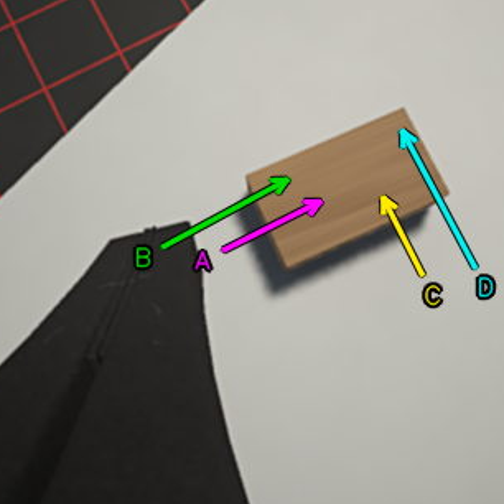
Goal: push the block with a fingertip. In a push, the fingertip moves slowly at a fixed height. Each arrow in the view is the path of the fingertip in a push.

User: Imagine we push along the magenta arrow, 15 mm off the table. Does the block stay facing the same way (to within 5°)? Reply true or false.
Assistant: true
